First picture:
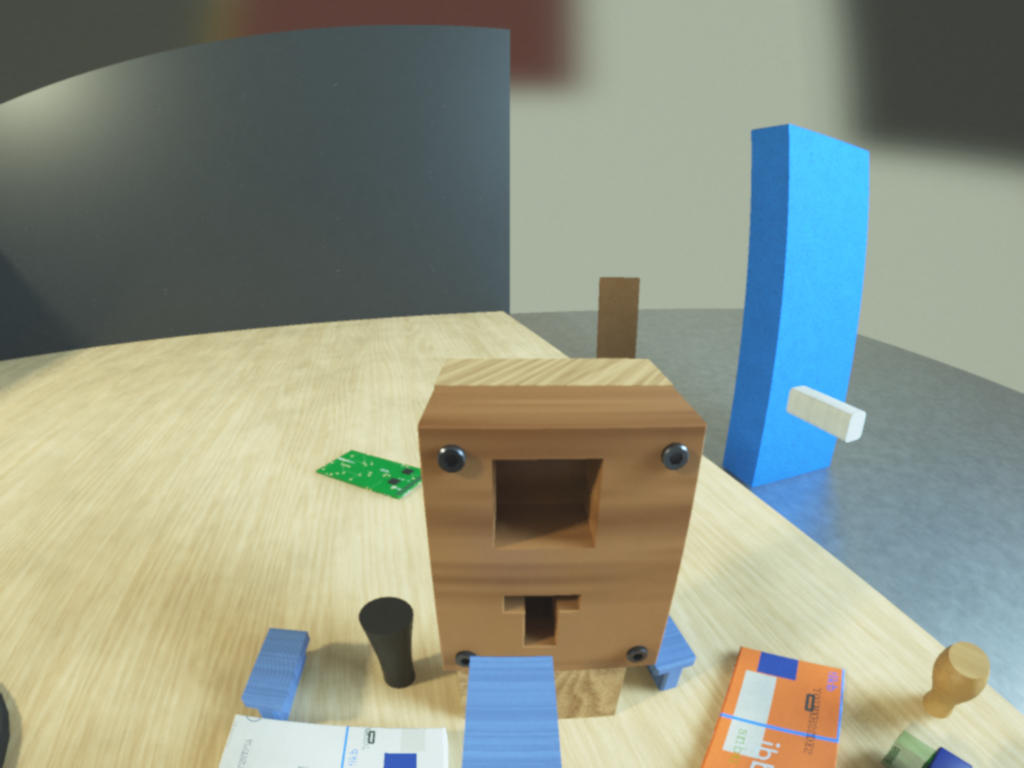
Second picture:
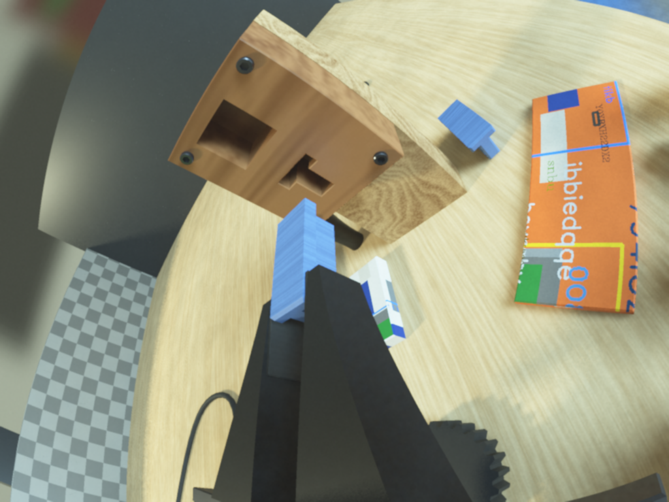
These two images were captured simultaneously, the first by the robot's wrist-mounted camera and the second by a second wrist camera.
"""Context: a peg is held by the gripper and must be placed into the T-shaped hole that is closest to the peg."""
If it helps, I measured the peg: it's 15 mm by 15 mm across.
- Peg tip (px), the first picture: [511, 677]
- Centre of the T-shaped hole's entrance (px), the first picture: [541, 622]
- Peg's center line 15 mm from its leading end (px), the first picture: [511, 740]
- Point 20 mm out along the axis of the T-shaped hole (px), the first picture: [546, 700]
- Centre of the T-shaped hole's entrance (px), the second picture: [310, 180]
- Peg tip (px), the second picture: [309, 219]
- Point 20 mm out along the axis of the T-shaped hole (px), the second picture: [309, 224]
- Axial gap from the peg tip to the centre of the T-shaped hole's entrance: 0.0108 m
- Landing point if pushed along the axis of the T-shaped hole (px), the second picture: [310, 196]
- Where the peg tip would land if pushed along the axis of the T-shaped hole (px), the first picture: [511, 638]

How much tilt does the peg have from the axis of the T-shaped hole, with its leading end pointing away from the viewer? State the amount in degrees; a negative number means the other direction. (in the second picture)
0

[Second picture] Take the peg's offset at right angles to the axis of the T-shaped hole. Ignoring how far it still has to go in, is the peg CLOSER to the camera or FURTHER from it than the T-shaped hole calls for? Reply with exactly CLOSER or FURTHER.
FURTHER

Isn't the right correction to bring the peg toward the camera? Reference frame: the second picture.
Yes

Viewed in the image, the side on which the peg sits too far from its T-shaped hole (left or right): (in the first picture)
Left

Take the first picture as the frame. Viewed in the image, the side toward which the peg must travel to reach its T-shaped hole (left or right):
Right
